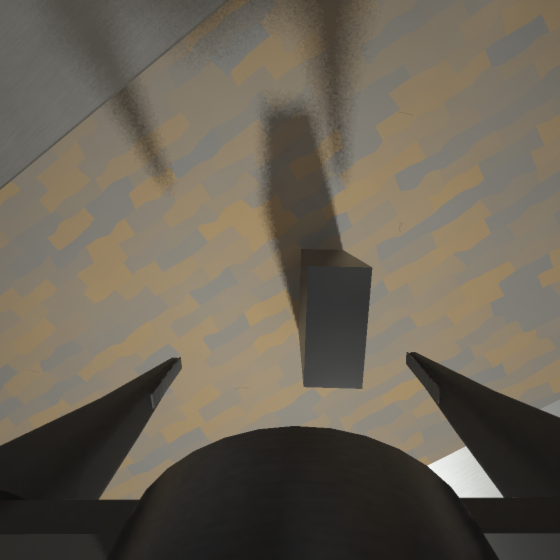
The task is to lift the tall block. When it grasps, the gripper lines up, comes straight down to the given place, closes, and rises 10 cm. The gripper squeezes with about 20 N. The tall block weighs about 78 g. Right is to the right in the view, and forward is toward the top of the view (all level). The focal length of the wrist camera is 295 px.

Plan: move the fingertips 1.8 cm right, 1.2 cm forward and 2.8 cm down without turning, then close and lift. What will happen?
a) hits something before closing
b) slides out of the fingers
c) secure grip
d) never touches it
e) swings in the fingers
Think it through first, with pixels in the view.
Open fingertips: (235, 314) and (423, 309)
Their height above the table: 3.7 cm
Way in: clear.
The fingers overlap it by 2.6 cm from their tips.
Width at the pads: 2.5 cm
Once gripped, the pads press on it head-on.
Weight: about 78 g
Center of mass: (326, 307), 0.1 cm horizontally from the middle of where it's gripped
The pads can hold that.
Answer: c
